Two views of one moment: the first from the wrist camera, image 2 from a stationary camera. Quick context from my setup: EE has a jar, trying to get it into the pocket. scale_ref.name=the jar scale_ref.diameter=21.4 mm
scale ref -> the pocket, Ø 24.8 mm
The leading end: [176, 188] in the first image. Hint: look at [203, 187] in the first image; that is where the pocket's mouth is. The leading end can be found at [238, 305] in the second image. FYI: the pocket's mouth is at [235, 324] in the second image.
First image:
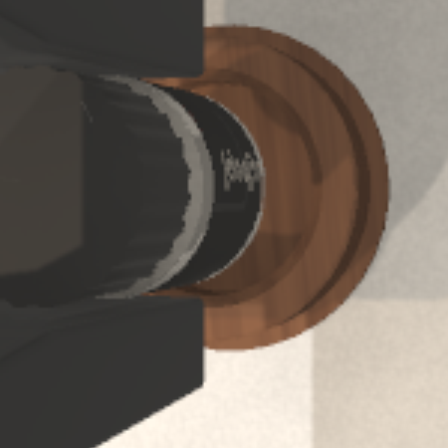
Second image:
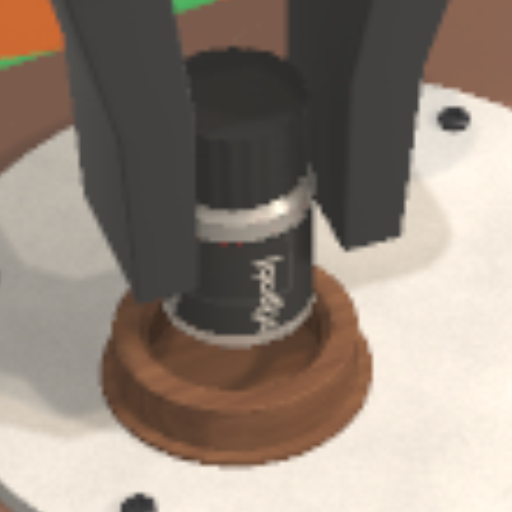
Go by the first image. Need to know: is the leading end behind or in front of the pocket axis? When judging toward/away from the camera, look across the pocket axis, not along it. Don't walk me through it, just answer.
Behind
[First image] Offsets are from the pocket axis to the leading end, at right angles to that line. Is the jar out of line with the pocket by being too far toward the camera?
No
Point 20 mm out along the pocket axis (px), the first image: [143, 187]
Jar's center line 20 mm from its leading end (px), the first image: [110, 187]
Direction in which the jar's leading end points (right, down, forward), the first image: [0.35, 0.00, 0.94]
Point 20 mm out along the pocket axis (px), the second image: [232, 217]
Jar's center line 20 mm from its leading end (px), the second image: [235, 196]
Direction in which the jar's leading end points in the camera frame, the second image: [0.02, 0.74, 0.67]
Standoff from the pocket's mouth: 5.0 mm
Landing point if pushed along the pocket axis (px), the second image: [239, 331]
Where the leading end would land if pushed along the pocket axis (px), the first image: [190, 188]
